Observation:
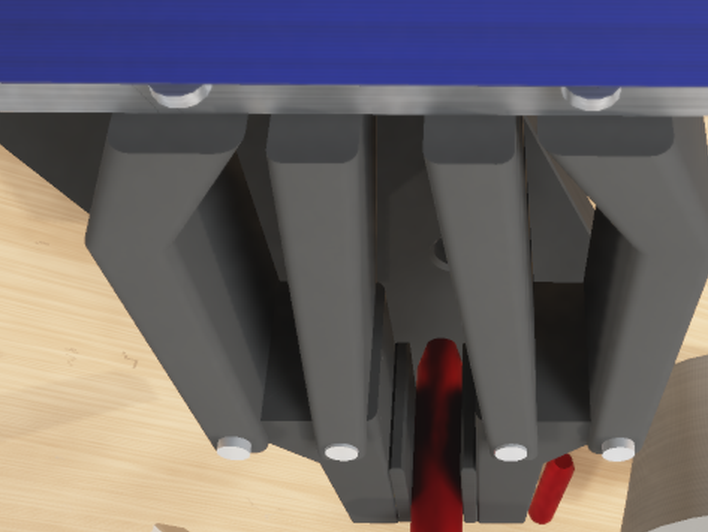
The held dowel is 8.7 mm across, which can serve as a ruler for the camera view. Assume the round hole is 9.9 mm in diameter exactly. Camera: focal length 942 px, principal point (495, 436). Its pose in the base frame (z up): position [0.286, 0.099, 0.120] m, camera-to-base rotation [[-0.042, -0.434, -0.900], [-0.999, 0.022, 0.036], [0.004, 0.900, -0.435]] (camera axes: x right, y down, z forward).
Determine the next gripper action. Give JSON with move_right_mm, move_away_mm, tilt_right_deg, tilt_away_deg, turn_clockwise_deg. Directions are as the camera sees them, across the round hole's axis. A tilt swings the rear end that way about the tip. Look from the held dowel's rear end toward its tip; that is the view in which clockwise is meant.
{"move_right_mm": 3.1, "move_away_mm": -5.4, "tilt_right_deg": 0, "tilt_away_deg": 1, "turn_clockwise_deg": 0}
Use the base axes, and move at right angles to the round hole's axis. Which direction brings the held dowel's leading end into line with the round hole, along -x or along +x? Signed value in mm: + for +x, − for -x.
5
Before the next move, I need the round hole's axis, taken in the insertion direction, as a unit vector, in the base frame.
[0.00, 0.00, -1.00]
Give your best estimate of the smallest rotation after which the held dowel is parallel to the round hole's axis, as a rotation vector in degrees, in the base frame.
[0, -1, 0]
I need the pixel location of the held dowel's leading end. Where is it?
(441, 346)
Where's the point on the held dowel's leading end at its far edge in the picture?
(441, 353)
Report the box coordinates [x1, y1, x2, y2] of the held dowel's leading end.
[426, 337, 456, 353]
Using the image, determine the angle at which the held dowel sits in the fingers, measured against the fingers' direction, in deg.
90°
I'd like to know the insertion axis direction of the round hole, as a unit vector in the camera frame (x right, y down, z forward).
[0.00, -0.90, 0.43]
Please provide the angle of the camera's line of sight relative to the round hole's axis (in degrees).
53°
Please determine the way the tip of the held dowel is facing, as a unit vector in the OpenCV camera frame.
[0.00, -0.89, 0.45]
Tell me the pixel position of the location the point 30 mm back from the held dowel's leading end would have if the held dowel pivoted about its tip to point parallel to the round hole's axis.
(438, 497)
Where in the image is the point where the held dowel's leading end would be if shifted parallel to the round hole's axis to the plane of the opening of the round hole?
(443, 270)
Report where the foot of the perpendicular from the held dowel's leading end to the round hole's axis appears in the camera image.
(458, 330)
